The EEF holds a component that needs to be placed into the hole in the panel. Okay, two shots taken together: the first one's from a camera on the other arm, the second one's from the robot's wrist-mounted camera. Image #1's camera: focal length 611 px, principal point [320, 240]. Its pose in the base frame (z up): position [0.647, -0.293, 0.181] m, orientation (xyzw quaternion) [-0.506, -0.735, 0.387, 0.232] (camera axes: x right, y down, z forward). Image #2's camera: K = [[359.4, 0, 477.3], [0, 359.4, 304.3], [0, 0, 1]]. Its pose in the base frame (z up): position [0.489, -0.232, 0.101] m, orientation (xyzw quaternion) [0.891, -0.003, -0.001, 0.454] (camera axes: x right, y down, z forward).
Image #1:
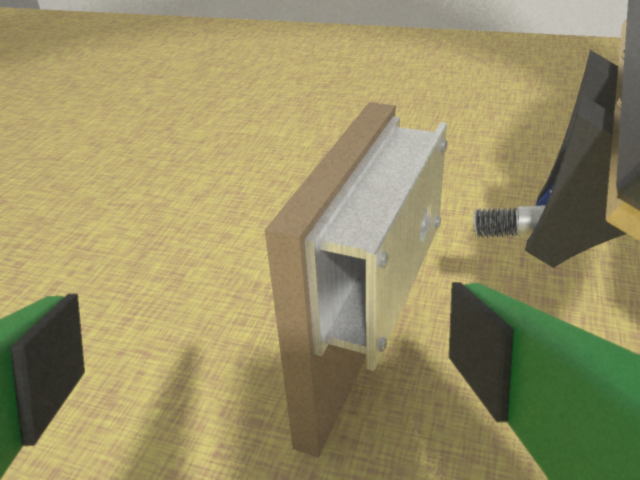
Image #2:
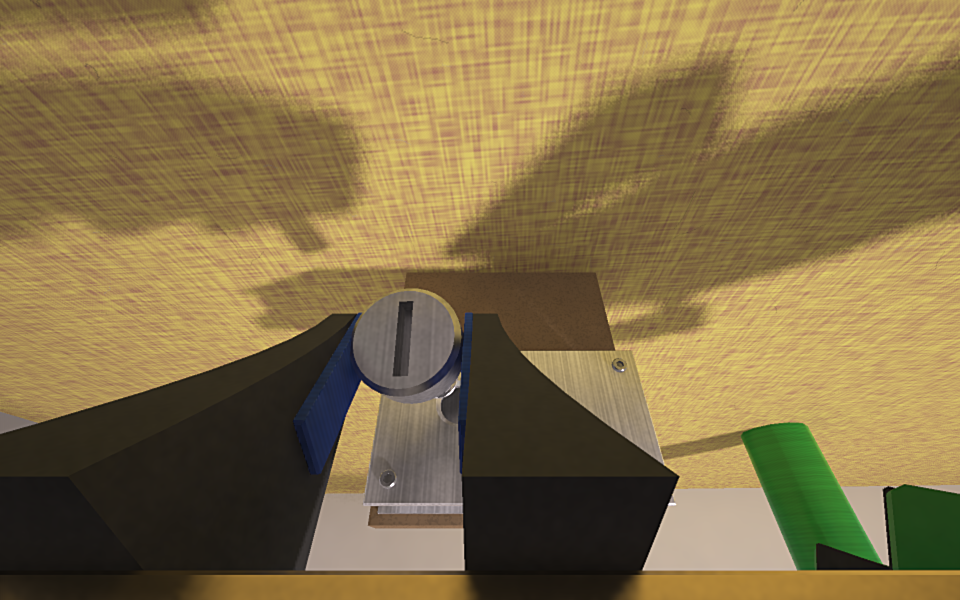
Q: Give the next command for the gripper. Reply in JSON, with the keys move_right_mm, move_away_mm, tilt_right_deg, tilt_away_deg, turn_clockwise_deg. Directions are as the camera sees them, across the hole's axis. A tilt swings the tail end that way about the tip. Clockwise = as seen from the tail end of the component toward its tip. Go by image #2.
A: {"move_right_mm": 4.5, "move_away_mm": -1.1, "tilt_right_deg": 7, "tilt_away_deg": 11, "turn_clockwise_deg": 0}
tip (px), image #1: [475, 223]
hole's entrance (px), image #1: [425, 222]
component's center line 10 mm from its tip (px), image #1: [507, 222]
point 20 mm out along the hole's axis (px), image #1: [487, 233]
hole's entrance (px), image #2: [459, 402]
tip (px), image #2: [438, 378]
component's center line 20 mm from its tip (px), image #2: [419, 356]
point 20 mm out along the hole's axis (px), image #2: [456, 371]
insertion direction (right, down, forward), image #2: [0.00, 0.59, 0.81]
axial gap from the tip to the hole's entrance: 15 mm
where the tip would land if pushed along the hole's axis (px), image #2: [443, 401]
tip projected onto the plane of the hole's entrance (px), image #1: [429, 215]
